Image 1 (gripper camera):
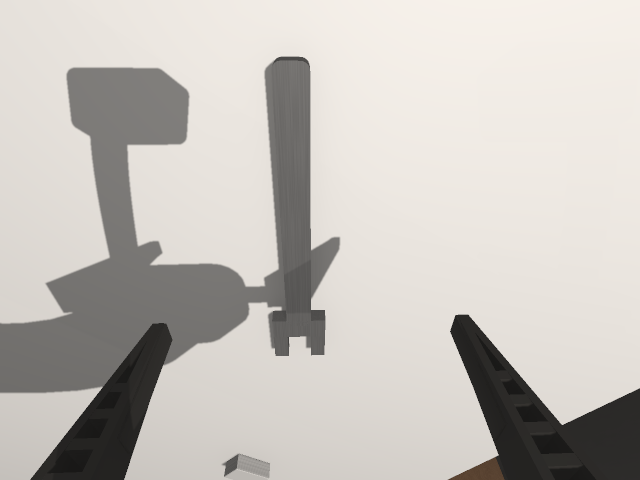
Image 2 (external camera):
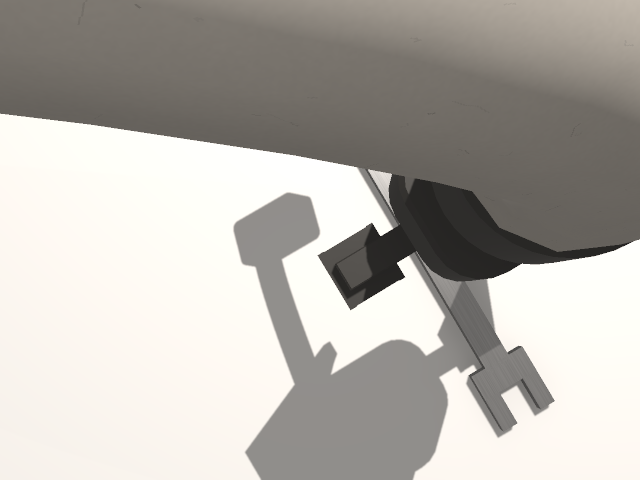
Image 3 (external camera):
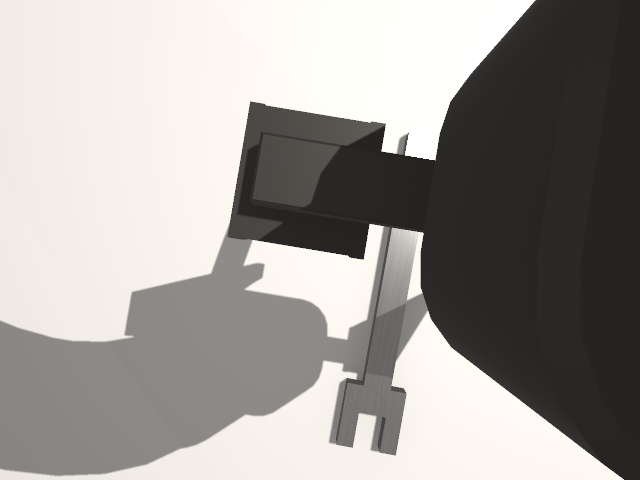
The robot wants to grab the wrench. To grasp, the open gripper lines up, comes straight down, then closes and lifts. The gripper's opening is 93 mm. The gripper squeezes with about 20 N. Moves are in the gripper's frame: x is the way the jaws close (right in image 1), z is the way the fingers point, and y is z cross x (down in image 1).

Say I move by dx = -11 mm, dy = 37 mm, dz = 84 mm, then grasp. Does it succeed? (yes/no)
yes

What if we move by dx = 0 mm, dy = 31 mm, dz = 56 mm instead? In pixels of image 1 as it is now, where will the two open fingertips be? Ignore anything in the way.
(219, 283) and (402, 278)

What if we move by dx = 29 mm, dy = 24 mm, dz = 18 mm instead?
(270, 333) and (494, 326)
